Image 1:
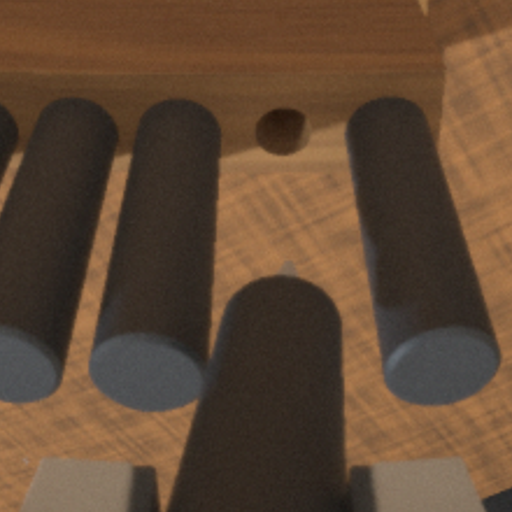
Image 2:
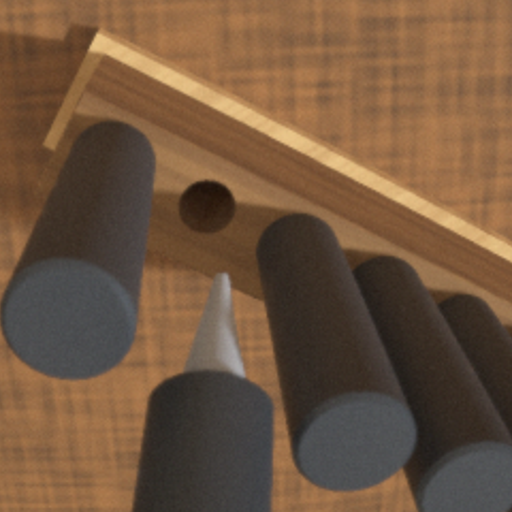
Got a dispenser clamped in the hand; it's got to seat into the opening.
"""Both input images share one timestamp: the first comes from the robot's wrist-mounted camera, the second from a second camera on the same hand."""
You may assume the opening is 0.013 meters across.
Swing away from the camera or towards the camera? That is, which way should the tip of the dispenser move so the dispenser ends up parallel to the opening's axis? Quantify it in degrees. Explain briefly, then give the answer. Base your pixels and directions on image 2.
Tip at [221, 277]
30 mm back along its center line: [210, 417]
If it were straight, that would be at [229, 367]
The difference has a component of 55.4 px away from the camera
At about 5.65 px/mm, that's 55.4 / 5.65 = 9.8 mm
Its tail end leans asin(9.8 / 30) = 19° that way, so its tip points towards the camera
Answer: 19 deg away
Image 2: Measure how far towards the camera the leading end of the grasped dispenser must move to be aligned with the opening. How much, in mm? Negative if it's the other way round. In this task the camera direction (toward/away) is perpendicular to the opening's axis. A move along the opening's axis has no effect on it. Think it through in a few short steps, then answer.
Image 2: tip at [221, 277], opening at [207, 207]
Image 1: tip at [288, 266], opening at [283, 132]
Let g be the gap along the axis, d the offset away from image 2's camera, and s the offset to the right in image 2
s ≈ 1.9 mm
In image 2 it looks 12.5 mm out along the axis: 0.35 g + 0.94 d - 0.01 s = 12.5
In image 1 it looks 25.6 mm out along the axis: 0.54 g - 0.74 d + 0.4 s = 25.6
Solving: g = 42.5 mm, d = -2.5 mm
Answer: -2.5
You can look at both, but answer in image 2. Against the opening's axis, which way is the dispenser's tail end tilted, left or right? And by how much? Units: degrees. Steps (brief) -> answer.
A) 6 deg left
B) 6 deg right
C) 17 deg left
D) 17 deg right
Tip at [221, 277]
30 mm back along its center line: [210, 417]
If it were straight, that would be at [229, 367]
The difference has a component of 22.8 px left
At about 6.86 px/mm, that's 22.8 / 6.86 = 3.3 mm
Its tail end leans asin(3.3 / 30) = 6° that way, so its tip points right
Answer: A
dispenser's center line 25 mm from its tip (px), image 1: [282, 320]
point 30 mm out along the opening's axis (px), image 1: [287, 212]
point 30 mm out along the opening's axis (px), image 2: [210, 262]
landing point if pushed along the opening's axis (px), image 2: [214, 195]
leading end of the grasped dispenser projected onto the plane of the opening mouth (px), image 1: [282, 144]
